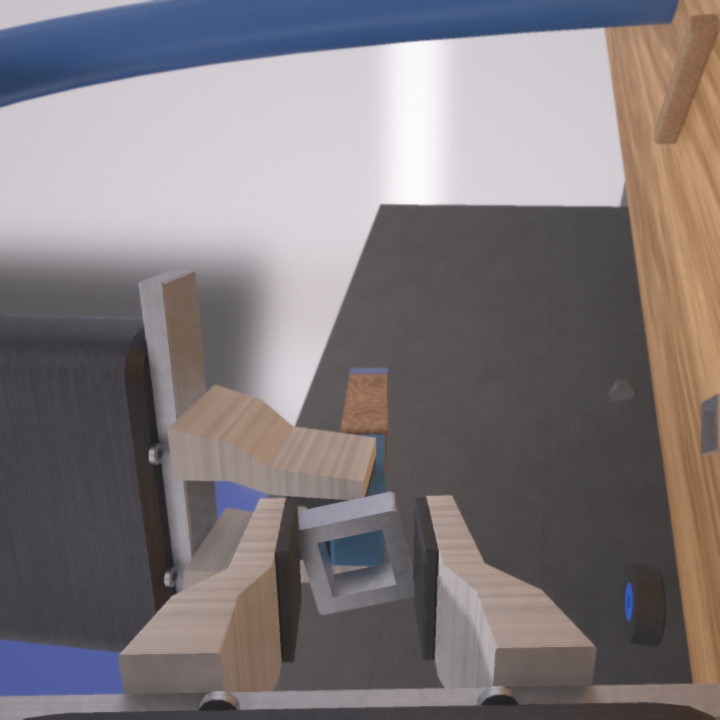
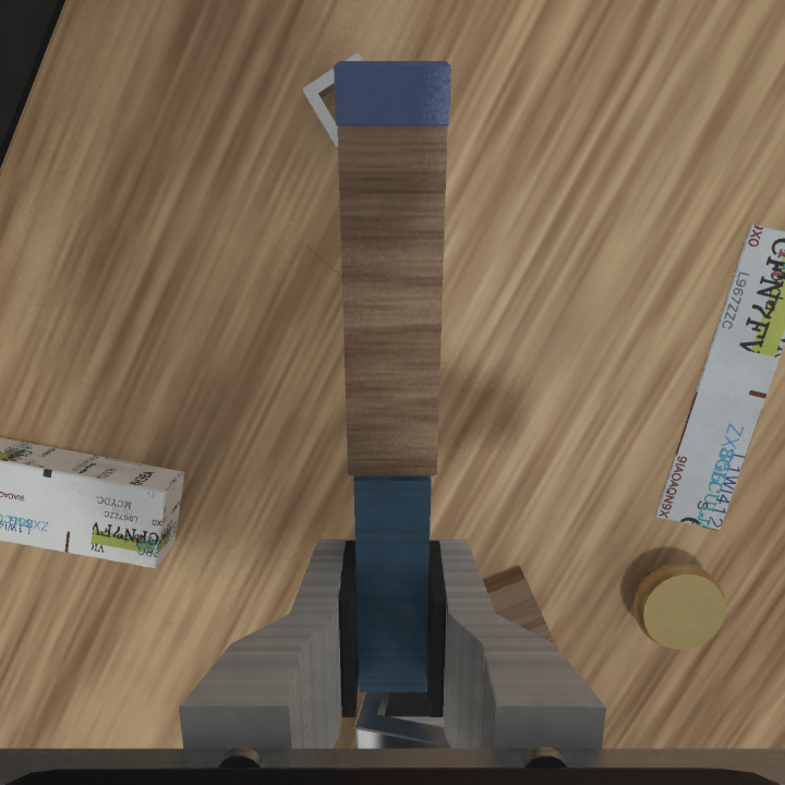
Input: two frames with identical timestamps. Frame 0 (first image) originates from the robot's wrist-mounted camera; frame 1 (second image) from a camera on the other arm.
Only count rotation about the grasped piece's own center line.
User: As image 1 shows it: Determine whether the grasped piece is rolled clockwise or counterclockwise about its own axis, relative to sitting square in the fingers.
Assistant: counterclockwise
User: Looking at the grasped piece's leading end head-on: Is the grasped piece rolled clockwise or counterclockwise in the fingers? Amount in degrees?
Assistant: clockwise, 12 deg
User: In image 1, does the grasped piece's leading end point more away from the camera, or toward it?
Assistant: away
